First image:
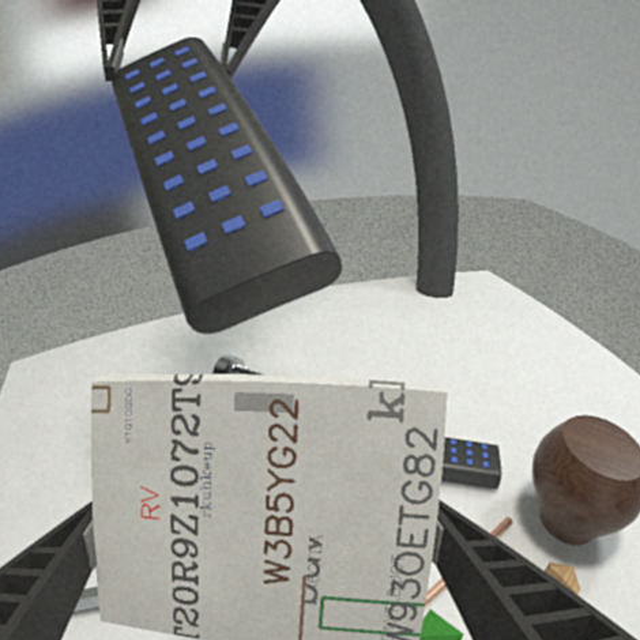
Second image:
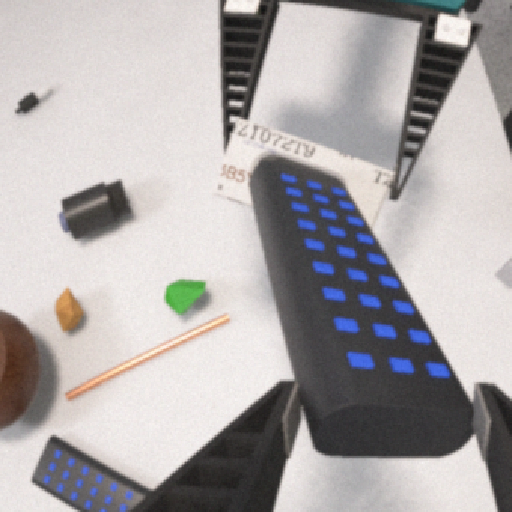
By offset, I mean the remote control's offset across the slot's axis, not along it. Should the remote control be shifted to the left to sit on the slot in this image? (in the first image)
No
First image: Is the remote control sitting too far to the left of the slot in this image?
Yes
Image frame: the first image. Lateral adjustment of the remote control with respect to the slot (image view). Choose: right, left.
Right
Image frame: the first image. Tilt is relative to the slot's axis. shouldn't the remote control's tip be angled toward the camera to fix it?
no
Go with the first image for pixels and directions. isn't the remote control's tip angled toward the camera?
yes
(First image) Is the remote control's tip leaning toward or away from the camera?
It's leaning toward the camera.
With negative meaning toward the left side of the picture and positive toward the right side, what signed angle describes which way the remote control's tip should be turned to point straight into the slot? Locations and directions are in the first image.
-21°
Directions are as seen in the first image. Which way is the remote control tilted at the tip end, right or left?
Right
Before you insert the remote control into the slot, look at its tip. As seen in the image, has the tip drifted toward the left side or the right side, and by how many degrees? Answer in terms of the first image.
The right side, 21 degrees
